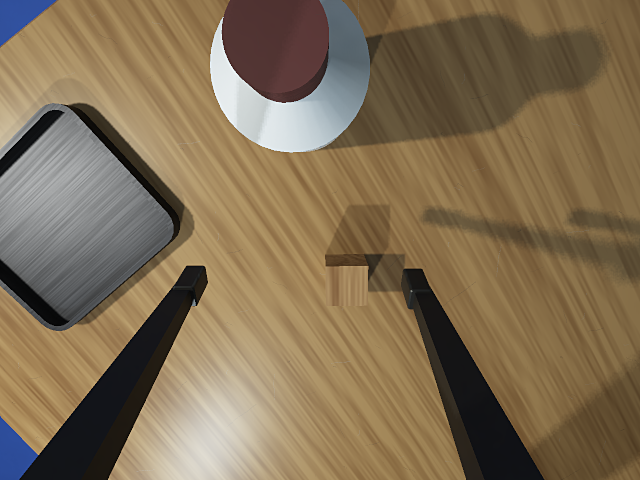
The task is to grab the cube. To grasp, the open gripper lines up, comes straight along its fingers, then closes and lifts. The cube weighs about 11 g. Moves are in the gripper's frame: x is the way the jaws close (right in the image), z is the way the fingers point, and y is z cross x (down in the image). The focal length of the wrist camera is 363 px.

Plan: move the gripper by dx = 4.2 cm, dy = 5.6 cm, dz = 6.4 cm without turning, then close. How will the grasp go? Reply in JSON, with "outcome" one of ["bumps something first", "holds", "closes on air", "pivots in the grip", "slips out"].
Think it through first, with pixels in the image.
Open fingertips: (317, 291) and (439, 293)
Their height above the table: 3.3 cm
Way in: clear.
Between the pads: nothing. They close 0.6 cm short of it.
Answer: {"outcome": "closes on air"}
